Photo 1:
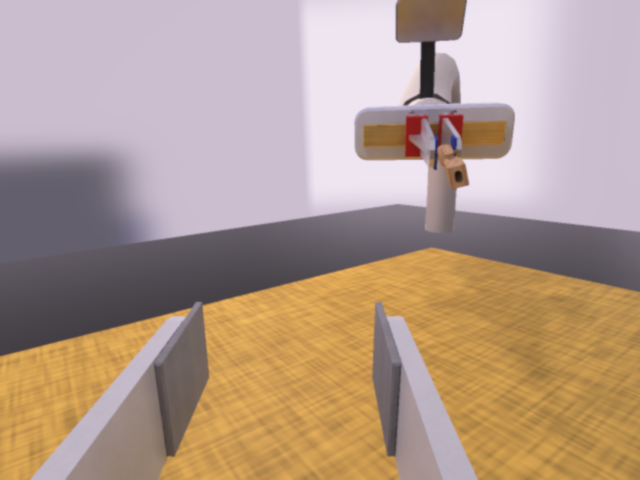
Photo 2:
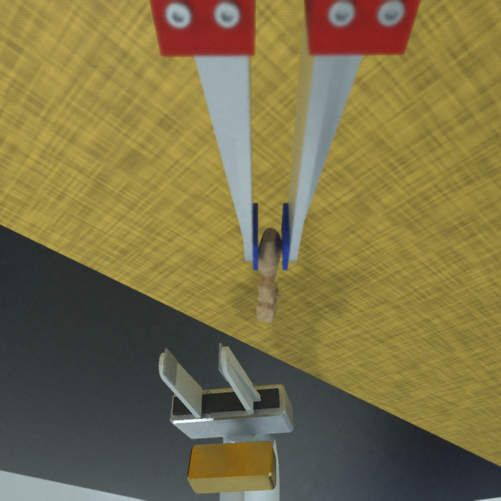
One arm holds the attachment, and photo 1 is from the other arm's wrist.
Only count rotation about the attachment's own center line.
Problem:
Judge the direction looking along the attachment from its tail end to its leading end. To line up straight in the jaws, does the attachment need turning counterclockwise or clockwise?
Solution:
Counterclockwise
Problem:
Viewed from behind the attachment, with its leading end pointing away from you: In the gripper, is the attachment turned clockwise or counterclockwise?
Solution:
Clockwise
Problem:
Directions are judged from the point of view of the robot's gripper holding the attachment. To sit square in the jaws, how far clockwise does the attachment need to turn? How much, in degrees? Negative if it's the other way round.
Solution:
-15
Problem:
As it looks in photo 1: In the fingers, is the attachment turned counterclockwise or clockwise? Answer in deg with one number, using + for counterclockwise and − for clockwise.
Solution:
15
